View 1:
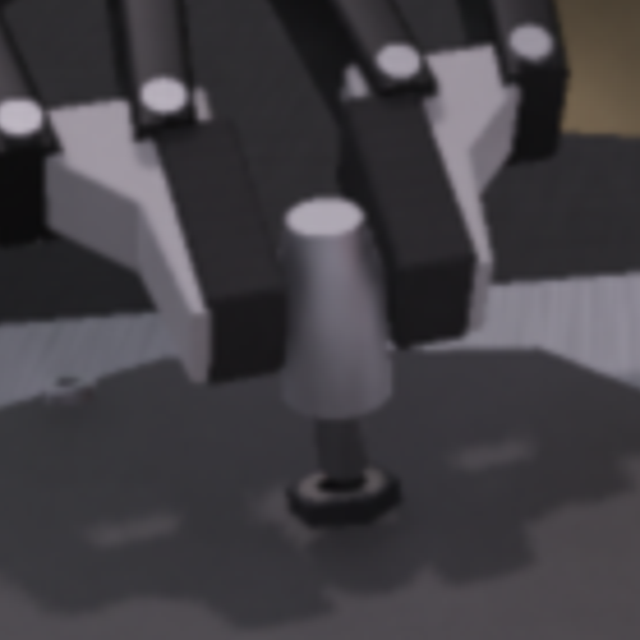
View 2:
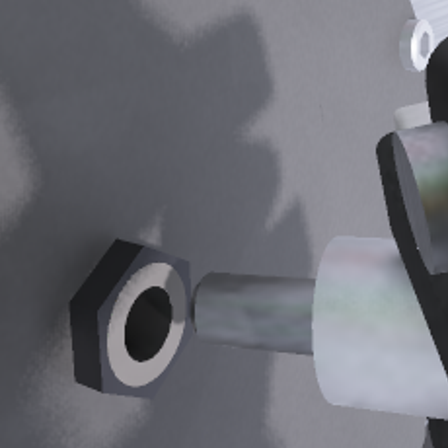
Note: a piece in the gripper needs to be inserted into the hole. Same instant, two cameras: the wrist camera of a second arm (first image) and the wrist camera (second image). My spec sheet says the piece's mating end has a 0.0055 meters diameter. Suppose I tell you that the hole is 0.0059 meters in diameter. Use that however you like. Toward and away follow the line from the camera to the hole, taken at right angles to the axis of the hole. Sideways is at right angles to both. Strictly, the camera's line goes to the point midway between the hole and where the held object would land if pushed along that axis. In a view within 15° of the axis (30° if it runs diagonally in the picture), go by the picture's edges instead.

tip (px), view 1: (343, 471)
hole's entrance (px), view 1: (342, 483)
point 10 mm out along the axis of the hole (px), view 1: (331, 401)
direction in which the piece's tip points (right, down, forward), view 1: [-0.06, 0.83, 0.55]
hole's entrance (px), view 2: (148, 323)
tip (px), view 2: (200, 307)
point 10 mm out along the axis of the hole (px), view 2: (257, 358)
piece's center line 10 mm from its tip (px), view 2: (324, 317)
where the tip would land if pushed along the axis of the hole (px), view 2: (173, 299)
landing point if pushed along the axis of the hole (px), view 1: (346, 494)
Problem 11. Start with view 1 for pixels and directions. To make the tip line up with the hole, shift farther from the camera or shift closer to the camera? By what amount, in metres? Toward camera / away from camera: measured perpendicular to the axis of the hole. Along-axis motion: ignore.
0.0033 m farther
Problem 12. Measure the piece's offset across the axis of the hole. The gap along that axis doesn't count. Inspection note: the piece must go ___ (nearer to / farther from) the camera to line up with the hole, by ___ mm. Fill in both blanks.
Farther from, 3.3 mm
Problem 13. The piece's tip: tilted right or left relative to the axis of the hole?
left
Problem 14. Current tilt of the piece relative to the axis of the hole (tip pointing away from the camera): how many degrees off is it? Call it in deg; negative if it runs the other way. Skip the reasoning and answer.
+12
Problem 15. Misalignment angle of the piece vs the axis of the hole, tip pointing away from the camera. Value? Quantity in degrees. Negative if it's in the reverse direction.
+12
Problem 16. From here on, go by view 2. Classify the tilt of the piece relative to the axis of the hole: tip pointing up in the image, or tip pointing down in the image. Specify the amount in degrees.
10 degrees down
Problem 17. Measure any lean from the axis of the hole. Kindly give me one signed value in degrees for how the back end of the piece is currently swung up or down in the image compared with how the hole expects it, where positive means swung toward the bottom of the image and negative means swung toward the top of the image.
-10°
